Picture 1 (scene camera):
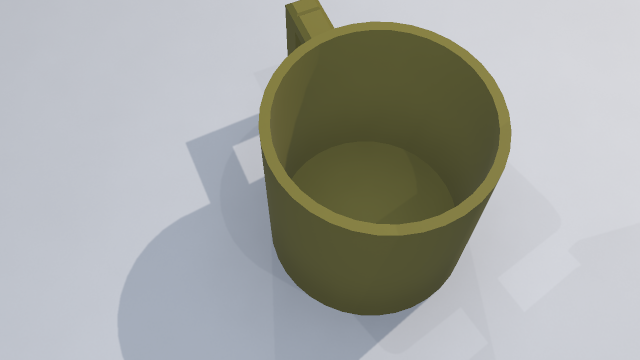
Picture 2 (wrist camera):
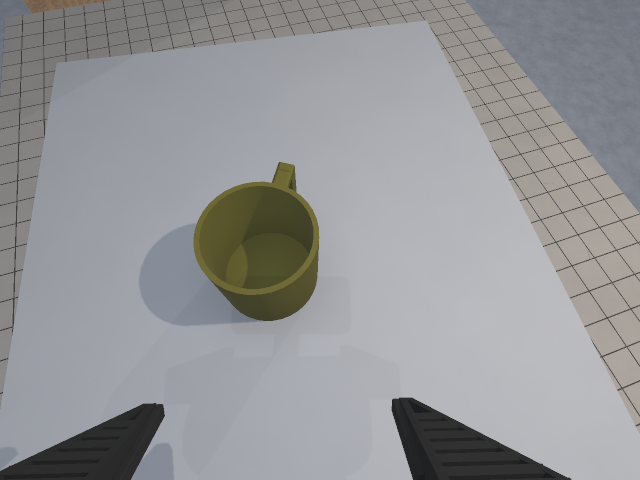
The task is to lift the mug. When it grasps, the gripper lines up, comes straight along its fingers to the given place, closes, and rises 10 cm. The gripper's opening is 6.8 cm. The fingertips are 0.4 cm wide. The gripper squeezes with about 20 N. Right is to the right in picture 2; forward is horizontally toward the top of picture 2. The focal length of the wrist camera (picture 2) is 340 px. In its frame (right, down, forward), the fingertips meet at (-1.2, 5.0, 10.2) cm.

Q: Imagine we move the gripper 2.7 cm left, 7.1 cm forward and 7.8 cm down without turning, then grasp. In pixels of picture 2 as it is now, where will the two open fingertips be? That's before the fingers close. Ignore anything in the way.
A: (194, 270) and (308, 268)

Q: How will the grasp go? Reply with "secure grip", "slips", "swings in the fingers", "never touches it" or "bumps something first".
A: slips

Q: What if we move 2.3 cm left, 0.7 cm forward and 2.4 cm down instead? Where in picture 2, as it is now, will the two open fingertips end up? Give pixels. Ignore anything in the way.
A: (130, 384) and (314, 380)

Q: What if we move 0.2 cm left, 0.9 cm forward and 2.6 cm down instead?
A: (190, 379) and (368, 375)
